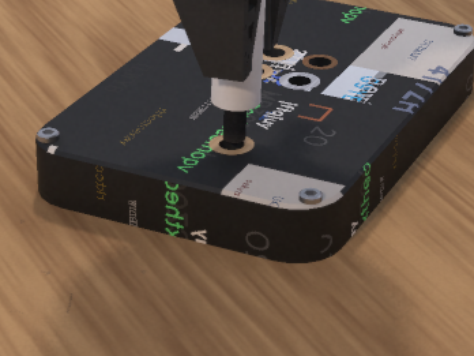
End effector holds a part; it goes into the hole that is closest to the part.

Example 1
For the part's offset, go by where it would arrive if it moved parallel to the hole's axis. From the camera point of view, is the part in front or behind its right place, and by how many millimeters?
Behind, 1.5 mm
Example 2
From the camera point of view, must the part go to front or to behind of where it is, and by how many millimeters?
To front, 1.5 mm
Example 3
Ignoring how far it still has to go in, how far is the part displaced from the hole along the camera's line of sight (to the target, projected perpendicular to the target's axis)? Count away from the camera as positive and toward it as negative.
+1.5 mm
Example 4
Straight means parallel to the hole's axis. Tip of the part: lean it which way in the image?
Right
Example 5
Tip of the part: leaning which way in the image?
Left
